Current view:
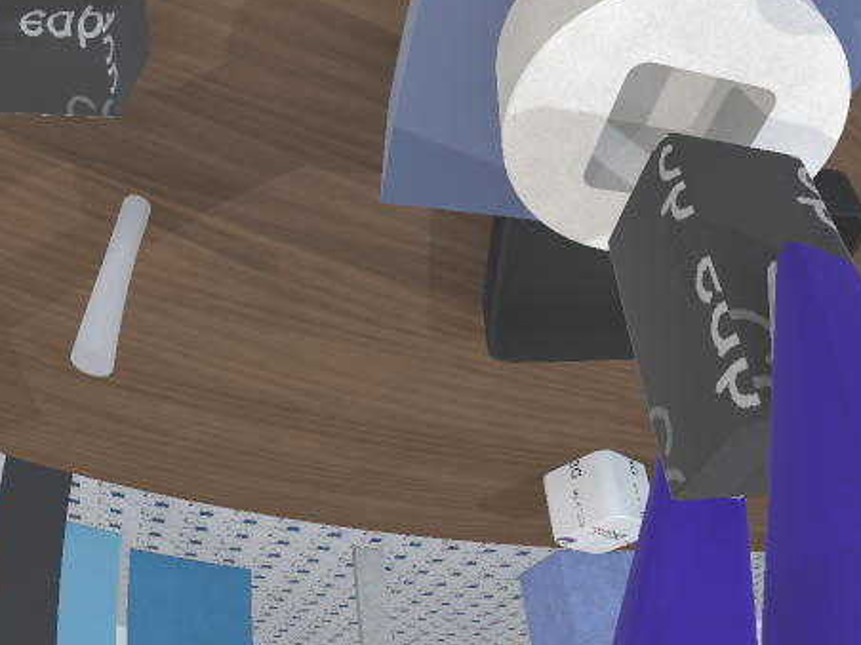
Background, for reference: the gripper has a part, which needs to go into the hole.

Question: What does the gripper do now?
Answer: It's lined up and straight, so slide it straight in.

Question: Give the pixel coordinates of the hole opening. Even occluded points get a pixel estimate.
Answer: (679, 139)

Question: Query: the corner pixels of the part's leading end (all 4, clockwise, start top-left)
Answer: (663, 131), (803, 157), (735, 258), (606, 245)

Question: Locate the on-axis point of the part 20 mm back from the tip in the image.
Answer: (732, 282)

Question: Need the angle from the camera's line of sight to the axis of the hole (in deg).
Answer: 43 deg

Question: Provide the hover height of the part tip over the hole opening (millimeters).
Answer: 17.9 mm

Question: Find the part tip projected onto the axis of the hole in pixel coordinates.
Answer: (700, 199)

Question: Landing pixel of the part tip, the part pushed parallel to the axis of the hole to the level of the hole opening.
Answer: (681, 141)

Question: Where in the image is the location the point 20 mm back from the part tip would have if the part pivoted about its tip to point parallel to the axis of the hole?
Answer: (732, 282)
